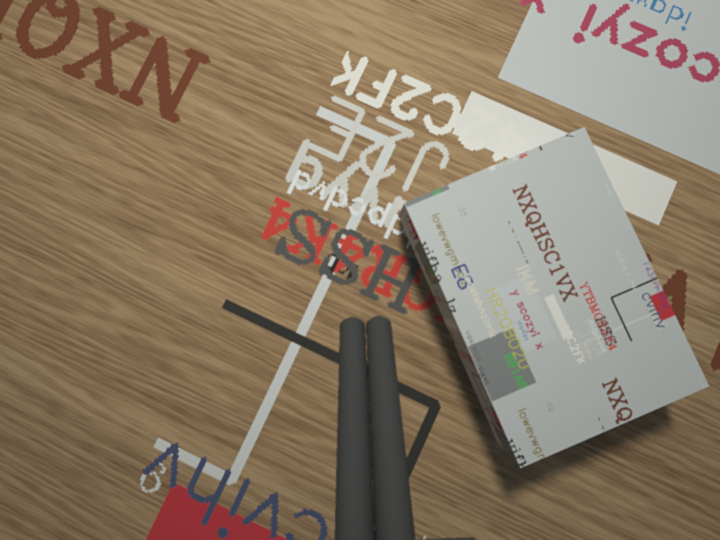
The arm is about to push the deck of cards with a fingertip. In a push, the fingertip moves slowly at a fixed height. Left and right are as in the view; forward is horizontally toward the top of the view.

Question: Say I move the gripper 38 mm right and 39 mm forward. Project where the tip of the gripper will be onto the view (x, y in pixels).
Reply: (481, 211)

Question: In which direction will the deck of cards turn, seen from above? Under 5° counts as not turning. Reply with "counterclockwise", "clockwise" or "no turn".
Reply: clockwise

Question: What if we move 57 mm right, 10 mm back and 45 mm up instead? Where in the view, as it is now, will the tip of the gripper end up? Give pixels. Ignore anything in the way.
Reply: (675, 415)

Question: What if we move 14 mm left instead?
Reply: (322, 330)

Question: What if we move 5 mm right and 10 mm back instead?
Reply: (380, 361)
